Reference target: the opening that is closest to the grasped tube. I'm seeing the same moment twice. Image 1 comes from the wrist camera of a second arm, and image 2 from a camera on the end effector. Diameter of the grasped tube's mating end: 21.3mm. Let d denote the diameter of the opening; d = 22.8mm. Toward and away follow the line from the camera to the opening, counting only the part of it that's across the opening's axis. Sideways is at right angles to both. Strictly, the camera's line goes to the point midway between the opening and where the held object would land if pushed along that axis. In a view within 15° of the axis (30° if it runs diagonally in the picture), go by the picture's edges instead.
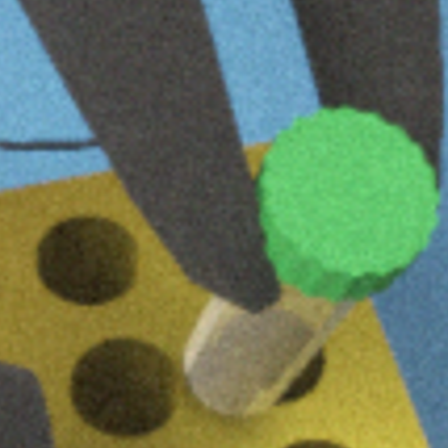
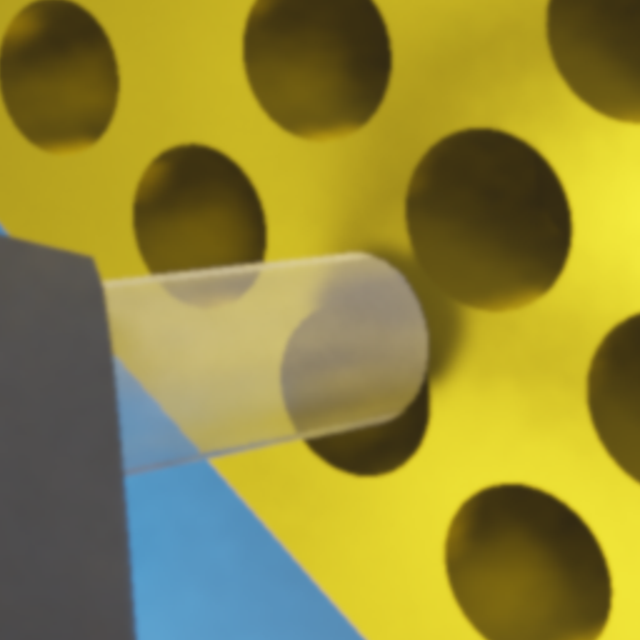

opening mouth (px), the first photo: (271,355)
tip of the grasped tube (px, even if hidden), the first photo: (235,366)
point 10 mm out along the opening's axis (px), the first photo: (278,331)
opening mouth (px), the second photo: (353,391)
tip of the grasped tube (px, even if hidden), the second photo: (365,337)
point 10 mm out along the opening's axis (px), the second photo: (311,410)
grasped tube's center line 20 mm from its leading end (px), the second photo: (256,355)
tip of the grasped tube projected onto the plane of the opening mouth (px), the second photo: (378,332)
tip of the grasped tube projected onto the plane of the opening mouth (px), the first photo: (233,373)

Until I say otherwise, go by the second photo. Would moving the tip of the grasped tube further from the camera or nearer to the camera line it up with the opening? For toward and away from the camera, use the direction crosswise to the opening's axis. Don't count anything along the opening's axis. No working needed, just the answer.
further

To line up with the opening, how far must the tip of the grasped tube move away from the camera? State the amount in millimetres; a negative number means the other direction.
7.2

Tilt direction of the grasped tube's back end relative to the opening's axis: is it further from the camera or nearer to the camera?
further

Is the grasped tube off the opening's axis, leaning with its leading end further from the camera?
no

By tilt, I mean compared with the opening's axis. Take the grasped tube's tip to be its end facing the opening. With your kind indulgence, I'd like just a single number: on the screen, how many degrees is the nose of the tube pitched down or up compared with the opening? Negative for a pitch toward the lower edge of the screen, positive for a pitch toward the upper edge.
-9°

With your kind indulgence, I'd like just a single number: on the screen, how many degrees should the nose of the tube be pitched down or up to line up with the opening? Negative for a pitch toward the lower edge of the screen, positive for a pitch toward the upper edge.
+9°
